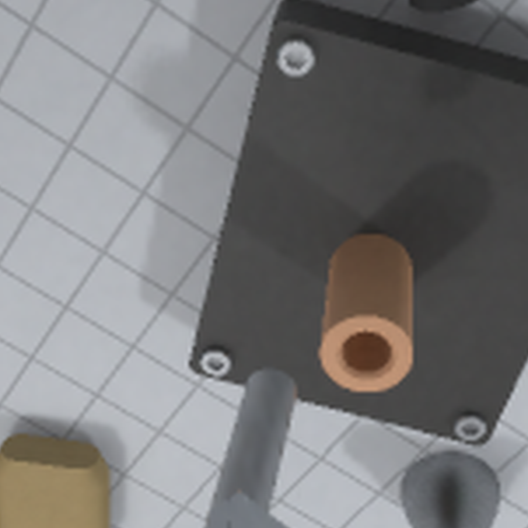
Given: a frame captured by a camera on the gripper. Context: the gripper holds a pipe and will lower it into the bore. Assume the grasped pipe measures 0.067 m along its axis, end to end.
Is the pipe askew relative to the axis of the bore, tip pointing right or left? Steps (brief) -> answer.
Tip at (272, 388)
10 mm back along its center line: (260, 433)
If it were straight, that would be at (265, 429)
The difference has a component of 4.9 px left
At about 6.91 px/mm, that's 4.9 / 6.91 = 0.7 mm
Its rear end leans asin(0.7 / 10) = 4° that way, so its tip points right
Final answer: Right

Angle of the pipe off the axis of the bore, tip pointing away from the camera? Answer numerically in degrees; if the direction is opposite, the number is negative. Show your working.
Tip at (272, 388)
10 mm back along its center line: (260, 433)
If it were straight, that would be at (265, 429)
The difference has a component of 4.6 px farther from the camera
At about 5.39 px/mm, that's 4.6 / 5.39 = 0.9 mm
Its rear end leans asin(0.9 / 10) = 5° that way, so its tip points closer to the camera
Final answer: -5

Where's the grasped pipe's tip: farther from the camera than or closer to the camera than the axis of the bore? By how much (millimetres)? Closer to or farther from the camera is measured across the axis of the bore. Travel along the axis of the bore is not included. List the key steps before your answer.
Tip at (272, 388), bore at (366, 355)
Gap along the axis ≈ 24.1 mm
Pushed straight in, it lands at (286, 305)
Its miss has a component of 41.3 px closer to the camera
Scale that way ≈ 4.87 px/mm
Offset = 41.3 / 4.87 = 8.5 mm
Final answer: 8.5 mm closer

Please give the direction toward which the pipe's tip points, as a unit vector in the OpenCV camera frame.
[0.18, -0.63, 0.75]

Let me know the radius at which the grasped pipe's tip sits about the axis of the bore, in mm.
16.9
